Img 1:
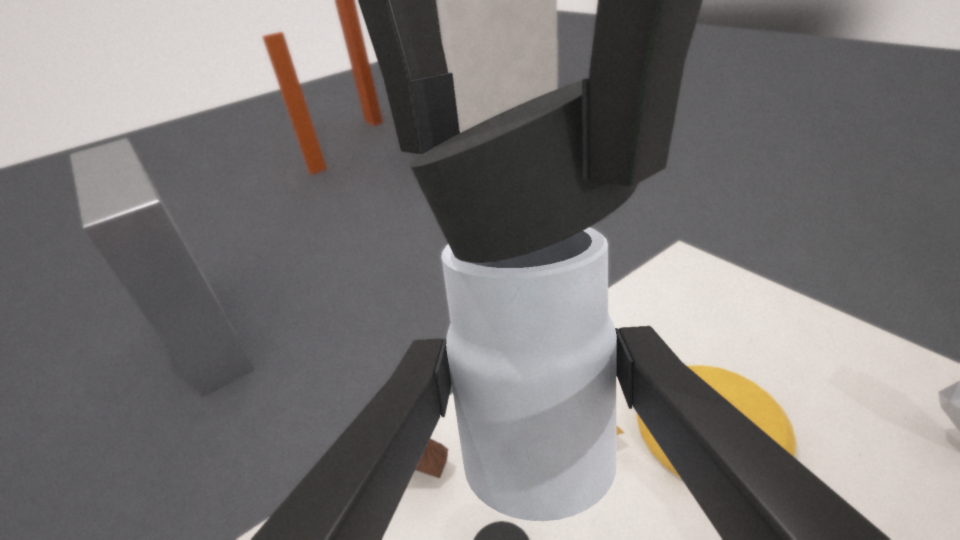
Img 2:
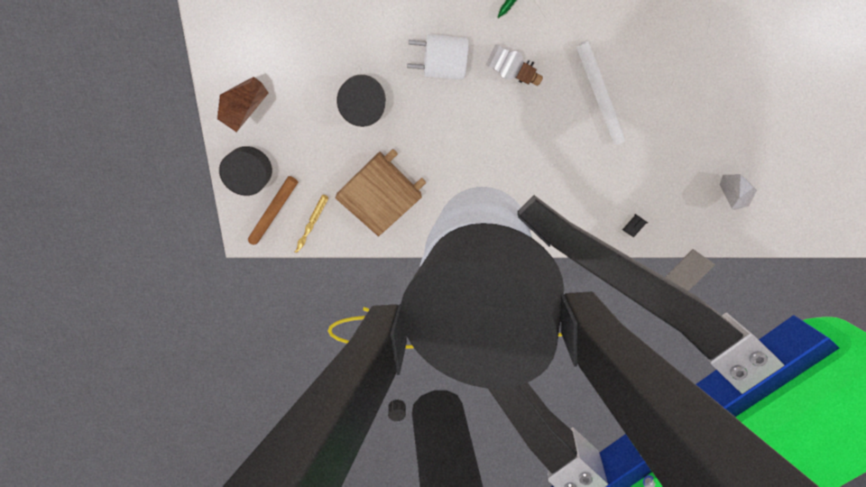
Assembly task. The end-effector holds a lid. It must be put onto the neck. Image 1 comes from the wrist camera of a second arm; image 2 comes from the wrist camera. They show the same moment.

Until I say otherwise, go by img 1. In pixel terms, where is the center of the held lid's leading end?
[541, 213]

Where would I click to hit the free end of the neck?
[522, 242]

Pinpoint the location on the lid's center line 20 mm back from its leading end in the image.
[506, 127]

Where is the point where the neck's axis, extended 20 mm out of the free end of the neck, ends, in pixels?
[516, 155]

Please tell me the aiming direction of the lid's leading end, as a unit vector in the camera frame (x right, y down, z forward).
[0.41, 0.85, 0.34]

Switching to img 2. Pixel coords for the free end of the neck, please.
[476, 280]

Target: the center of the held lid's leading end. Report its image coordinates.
[491, 284]

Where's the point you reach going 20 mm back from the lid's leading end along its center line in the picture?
[475, 326]

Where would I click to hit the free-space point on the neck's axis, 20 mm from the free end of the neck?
[473, 305]

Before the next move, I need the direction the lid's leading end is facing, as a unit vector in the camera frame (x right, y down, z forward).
[0.32, -0.49, 0.81]

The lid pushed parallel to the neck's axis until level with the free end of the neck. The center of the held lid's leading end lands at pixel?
[491, 276]

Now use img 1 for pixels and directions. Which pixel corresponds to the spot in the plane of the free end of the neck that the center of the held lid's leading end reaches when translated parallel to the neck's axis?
[543, 244]

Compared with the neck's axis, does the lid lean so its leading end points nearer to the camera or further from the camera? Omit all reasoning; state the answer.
Further

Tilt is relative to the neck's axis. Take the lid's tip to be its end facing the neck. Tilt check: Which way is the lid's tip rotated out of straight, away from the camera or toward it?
The tip is rotated 2° away from the camera.

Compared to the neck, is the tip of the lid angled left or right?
Right.

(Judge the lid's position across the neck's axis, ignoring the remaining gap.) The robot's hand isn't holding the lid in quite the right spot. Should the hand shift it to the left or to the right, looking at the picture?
It should shift it to the left.

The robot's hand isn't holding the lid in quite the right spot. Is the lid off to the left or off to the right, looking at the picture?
It's off to the right.

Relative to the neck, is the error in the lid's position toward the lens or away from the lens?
Toward the lens

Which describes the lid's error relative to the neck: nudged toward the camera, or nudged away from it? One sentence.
It's nudged toward the camera.
